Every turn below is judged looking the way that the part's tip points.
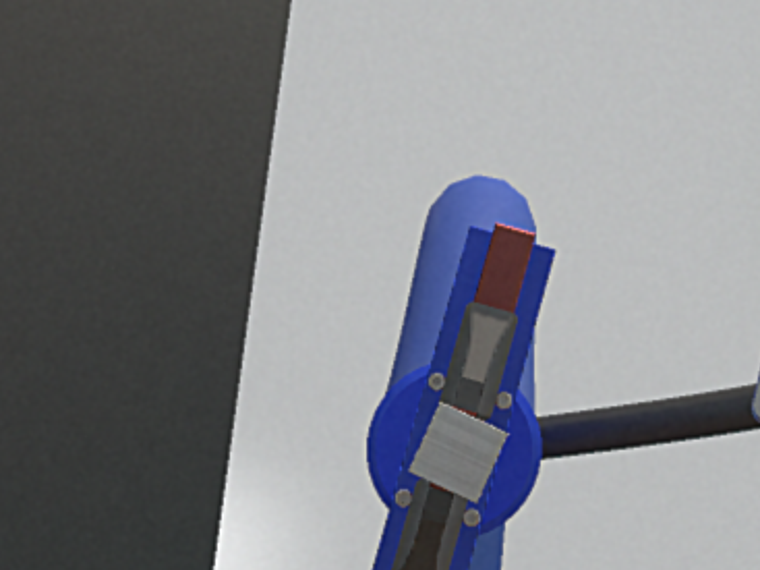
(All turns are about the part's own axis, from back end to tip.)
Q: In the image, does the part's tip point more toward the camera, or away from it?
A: toward
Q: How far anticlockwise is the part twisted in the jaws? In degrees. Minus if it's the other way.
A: 9
